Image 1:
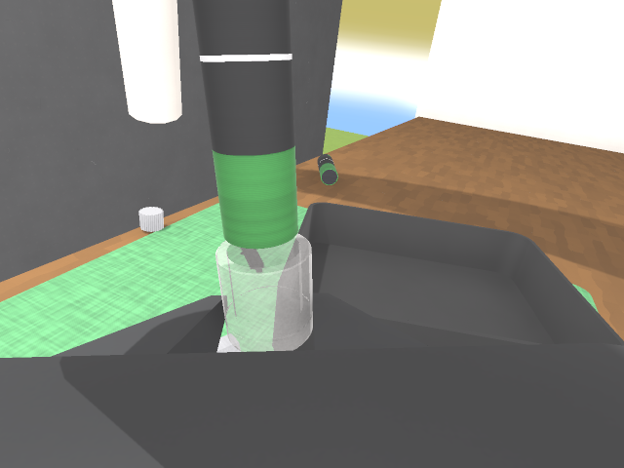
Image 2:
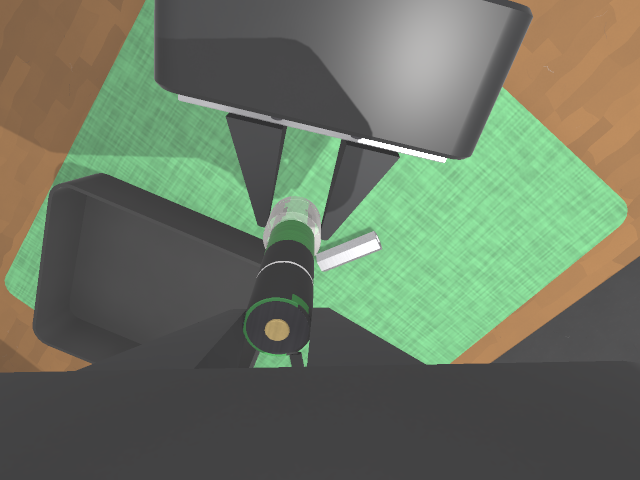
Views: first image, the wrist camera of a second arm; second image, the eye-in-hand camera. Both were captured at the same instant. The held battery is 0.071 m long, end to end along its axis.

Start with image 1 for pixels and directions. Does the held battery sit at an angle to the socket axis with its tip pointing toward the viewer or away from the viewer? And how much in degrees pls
1 degree toward

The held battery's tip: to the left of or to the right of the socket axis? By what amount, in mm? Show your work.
Tip at [261, 232], socket at [263, 248]
Gap along the axis ≈ 6.3 mm
Pushed straight in, it lands at [263, 251]
Its miss has a component of 1.2 px to the left
Scale that way ≈ 3.43 px/mm
Offset = 1.2 / 3.43 = 0.3 mm
=> 0.3 mm left

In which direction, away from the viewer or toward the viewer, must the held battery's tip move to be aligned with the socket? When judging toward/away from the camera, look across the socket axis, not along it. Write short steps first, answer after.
Image 1: tip at [261, 232], socket at [263, 248]
Image 2: tip at [292, 240], socket at [292, 239]
Let g be the gap along the axis, d the offset away from image 1's camera, and s the offset to the right in image 1
s ≈ -0.4 mm
In image 1 it looks 4.6 mm out along the axis: 0.88 g + 0.47 d = 4.6
In image 2 it looks 0.4 mm out along the axis: 0.37 g + 0.92 d + 0.09 s = 0.4
Solving: g = 6.3 mm, d = -2.1 mm
=> away
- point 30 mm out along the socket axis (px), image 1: [255, 147]
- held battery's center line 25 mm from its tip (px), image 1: [253, 144]
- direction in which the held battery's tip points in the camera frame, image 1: [0.02, 0.90, 0.44]
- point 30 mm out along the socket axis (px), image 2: [287, 266]
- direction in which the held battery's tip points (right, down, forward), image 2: [0.00, -0.37, 0.93]
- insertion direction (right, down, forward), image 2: [-0.01, -0.36, 0.93]
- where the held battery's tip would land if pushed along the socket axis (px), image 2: [293, 236]

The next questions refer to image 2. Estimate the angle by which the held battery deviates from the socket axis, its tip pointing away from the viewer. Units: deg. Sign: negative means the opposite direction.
-1

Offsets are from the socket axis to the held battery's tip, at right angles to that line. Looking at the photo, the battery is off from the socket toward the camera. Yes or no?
Yes

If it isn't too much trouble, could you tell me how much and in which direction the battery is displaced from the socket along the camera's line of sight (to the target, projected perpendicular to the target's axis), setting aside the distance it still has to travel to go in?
2.0 mm toward the camera
